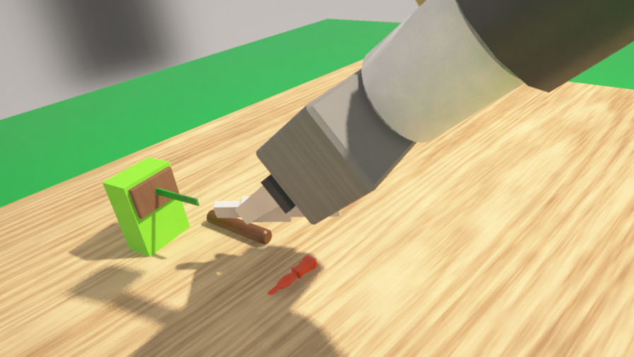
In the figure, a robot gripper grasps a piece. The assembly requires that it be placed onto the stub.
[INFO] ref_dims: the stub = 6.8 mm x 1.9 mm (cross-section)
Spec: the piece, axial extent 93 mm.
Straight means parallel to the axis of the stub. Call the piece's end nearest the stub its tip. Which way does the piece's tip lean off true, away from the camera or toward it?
Toward
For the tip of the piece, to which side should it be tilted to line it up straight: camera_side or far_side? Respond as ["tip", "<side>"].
["tip", "far_side"]
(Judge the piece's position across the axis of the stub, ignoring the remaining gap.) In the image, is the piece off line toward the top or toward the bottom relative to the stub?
Toward the bottom
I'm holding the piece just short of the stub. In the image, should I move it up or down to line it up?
up
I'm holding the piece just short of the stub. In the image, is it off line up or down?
down
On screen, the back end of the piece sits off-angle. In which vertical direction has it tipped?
Up
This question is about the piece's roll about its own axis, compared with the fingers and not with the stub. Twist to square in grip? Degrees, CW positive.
+10.9°
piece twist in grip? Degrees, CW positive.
-10.9°
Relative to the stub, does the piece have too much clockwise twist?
No.
